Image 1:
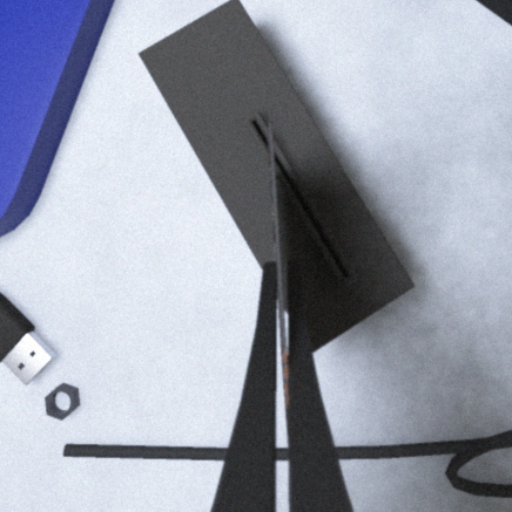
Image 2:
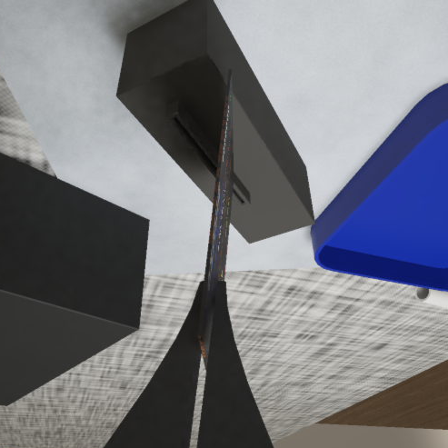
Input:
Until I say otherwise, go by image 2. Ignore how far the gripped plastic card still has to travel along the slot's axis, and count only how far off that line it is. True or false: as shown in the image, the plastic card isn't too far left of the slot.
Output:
True
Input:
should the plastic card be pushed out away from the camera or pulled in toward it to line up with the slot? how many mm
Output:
pushed out away from the camera, 19.3 mm
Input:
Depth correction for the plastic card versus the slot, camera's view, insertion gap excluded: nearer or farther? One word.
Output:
farther
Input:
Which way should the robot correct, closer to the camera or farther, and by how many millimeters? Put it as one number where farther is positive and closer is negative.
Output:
+19.3 mm
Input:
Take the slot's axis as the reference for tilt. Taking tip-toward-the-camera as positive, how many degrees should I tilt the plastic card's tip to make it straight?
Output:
-3 degrees
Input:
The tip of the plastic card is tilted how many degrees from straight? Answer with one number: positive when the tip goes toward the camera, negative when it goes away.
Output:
+3°
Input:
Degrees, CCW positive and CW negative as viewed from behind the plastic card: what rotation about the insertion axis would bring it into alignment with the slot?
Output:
27°
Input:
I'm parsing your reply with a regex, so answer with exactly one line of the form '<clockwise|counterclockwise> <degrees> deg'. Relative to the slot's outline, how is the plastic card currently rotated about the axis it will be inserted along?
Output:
clockwise 27 deg
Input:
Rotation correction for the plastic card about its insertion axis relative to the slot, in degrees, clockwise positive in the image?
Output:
-27
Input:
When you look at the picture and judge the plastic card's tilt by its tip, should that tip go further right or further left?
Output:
The tip should go further left.
